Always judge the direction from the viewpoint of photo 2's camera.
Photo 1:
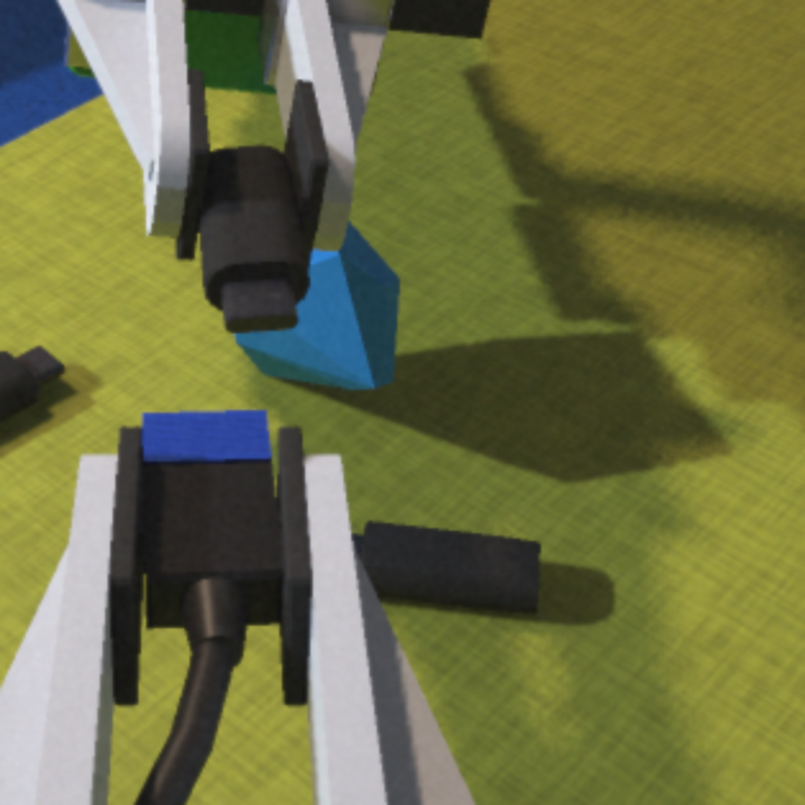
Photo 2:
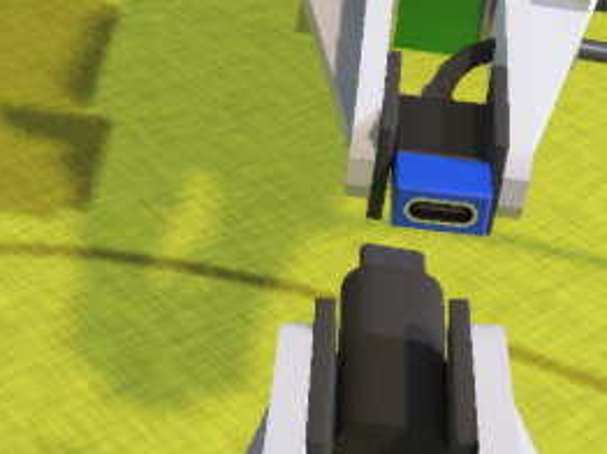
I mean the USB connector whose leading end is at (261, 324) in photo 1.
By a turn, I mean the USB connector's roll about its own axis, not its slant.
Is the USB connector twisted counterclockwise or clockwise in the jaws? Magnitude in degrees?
11° clockwise
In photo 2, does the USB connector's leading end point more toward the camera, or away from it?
Away
